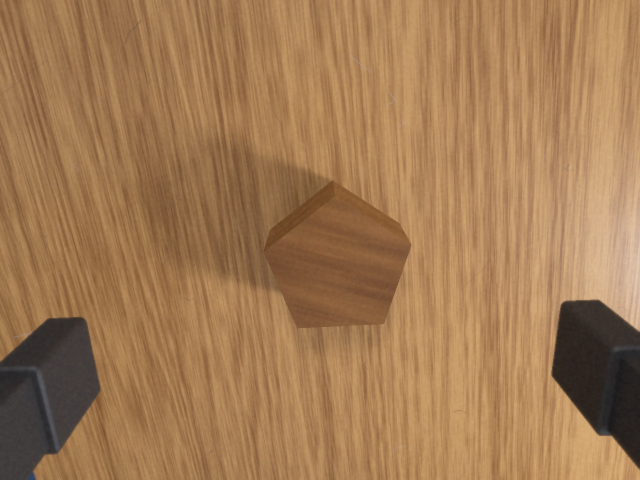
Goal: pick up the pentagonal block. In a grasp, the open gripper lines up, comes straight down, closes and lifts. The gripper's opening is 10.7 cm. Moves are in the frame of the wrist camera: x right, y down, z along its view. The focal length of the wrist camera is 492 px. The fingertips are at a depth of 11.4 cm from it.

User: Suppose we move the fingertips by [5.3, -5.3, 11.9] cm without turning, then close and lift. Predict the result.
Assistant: A finger hits the pentagonal block on the way in.
